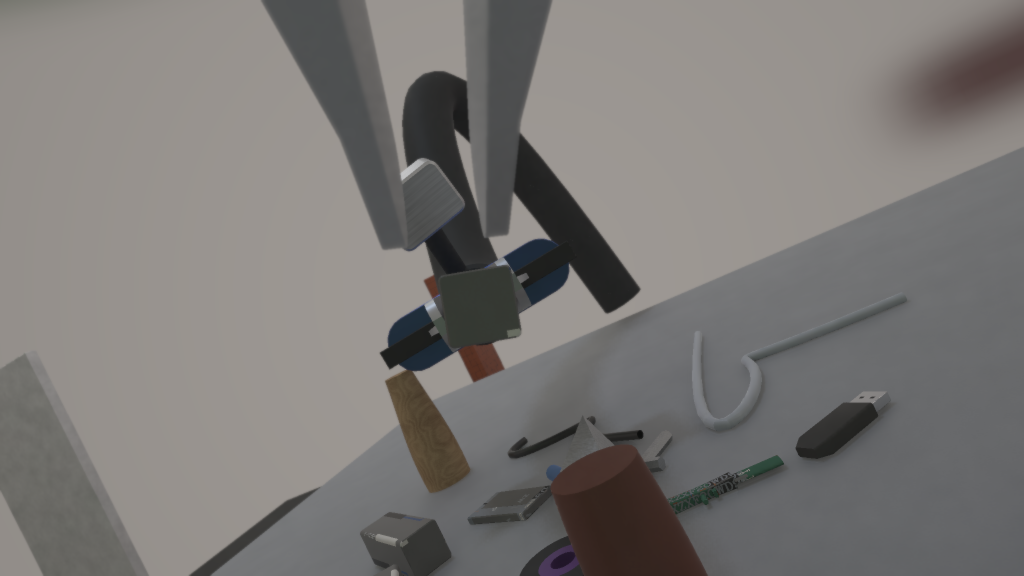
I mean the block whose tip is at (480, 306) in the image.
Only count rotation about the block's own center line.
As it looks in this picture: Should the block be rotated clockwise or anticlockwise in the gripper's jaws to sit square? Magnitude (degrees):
anticlockwise, 21 deg
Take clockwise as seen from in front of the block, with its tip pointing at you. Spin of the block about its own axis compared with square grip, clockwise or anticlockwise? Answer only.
clockwise
